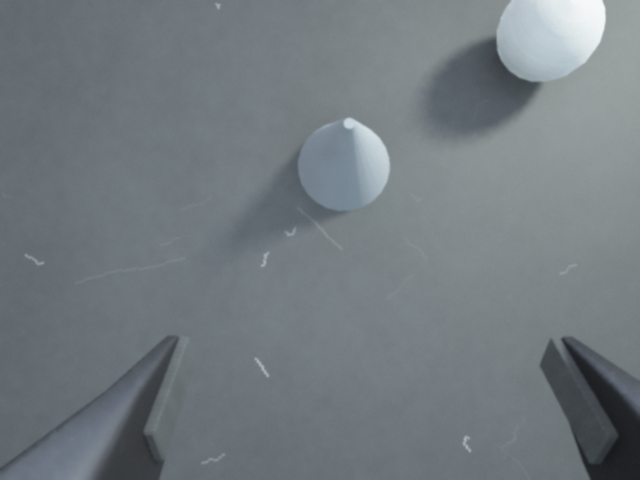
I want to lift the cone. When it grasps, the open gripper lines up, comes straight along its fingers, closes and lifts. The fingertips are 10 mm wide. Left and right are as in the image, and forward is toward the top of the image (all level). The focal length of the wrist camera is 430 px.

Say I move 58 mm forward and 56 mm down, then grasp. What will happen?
The fingers miss it, and close on air.

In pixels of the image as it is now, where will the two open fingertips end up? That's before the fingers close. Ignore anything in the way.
(240, 179) and (463, 178)

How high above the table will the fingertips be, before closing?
33 mm
